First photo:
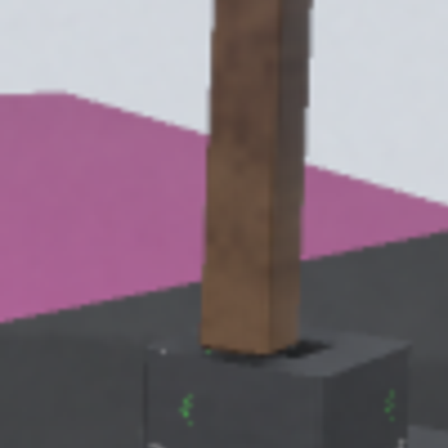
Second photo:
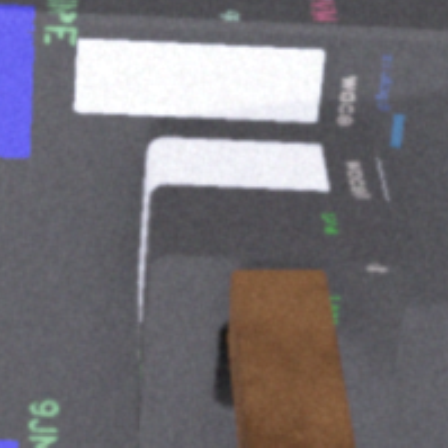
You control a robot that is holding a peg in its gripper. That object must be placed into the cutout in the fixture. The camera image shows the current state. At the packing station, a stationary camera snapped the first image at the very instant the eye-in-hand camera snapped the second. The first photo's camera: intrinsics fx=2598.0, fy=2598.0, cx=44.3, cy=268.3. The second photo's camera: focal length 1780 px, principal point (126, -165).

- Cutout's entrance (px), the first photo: (279, 345)
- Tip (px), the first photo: (248, 347)
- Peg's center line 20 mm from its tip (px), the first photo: (255, 173)
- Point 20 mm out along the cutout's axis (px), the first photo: (287, 175)
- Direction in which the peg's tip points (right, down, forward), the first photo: [-0.03, 0.98, 0.19]
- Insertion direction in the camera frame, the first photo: [-0.03, 0.98, 0.19]
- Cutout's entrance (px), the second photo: (269, 366)
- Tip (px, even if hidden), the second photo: (276, 306)
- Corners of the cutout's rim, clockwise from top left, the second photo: (221, 320), (327, 325), (317, 411), (213, 407)
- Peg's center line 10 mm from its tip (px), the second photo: (285, 376)
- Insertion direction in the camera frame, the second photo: [0.00, -0.37, 0.93]
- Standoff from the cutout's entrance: 1.1 mm
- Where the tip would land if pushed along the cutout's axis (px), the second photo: (275, 298)
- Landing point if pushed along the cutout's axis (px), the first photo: (248, 356)
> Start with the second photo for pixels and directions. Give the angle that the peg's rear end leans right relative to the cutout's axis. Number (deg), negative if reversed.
0.0
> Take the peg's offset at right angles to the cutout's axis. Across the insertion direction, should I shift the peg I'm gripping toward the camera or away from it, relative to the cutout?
I should shift it away from the camera.
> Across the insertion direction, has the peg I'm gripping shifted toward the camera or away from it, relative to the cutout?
It has shifted toward the camera.
